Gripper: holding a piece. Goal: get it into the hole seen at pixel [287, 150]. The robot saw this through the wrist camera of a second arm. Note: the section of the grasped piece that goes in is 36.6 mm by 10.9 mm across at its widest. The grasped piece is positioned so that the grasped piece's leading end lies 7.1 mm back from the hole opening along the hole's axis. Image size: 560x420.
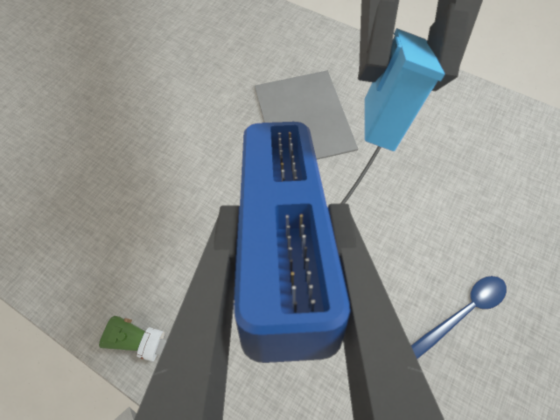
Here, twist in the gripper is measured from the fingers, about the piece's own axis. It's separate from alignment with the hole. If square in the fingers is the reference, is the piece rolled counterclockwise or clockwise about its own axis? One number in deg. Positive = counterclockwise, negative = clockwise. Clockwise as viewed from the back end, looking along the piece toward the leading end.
-3

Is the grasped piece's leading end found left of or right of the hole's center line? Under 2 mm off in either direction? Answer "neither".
Right

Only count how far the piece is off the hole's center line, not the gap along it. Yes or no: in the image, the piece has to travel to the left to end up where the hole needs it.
Yes

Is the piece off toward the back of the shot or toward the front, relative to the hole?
Toward the back

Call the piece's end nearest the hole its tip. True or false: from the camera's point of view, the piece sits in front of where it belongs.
False

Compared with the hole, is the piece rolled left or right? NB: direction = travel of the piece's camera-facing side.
Left

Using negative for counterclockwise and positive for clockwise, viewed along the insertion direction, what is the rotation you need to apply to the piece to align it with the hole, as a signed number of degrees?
-14°

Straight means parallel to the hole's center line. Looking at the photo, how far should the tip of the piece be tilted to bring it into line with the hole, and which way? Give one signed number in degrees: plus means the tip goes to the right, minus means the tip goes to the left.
17°

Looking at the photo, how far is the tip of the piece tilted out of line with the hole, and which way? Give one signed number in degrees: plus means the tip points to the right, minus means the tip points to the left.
-17°

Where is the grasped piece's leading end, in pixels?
x=377, y=122

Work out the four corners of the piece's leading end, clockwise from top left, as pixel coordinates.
x=364, y=98, x=389, y=107, x=395, y=152, x=363, y=141

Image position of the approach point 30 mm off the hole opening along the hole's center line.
x=286, y=67

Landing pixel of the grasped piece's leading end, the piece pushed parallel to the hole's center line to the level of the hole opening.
x=374, y=139

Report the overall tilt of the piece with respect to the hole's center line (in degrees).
17
